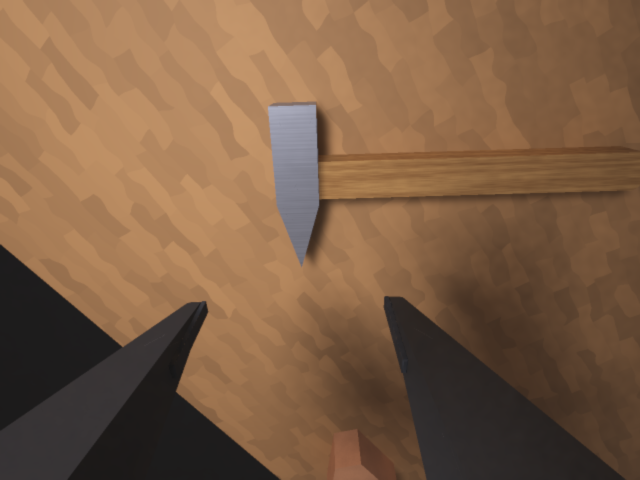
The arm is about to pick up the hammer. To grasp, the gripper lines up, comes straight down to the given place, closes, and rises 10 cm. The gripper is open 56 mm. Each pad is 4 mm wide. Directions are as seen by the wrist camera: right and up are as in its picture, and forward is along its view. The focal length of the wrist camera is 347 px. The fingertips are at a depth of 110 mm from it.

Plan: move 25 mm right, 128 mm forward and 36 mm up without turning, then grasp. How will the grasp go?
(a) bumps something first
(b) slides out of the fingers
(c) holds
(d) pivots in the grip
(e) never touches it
a

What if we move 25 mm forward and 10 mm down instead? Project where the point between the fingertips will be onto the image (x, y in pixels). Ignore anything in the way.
(299, 317)

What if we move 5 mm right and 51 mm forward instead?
(313, 283)

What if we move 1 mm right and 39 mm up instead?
(299, 180)

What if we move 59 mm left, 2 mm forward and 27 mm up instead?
(113, 218)
